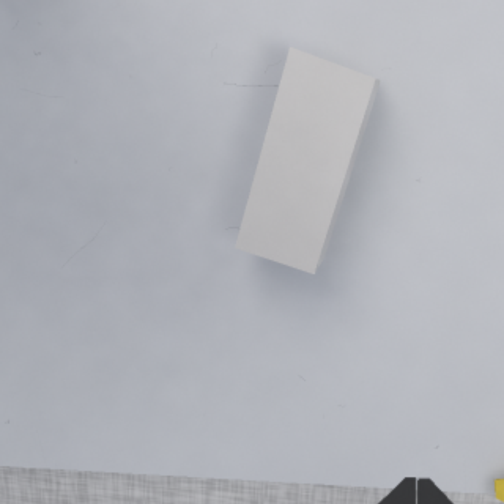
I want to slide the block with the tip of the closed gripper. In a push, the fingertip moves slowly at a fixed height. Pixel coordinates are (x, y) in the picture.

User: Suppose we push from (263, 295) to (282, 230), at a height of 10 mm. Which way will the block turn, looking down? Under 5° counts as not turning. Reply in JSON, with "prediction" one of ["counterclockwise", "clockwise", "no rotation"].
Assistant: {"prediction": "no rotation"}
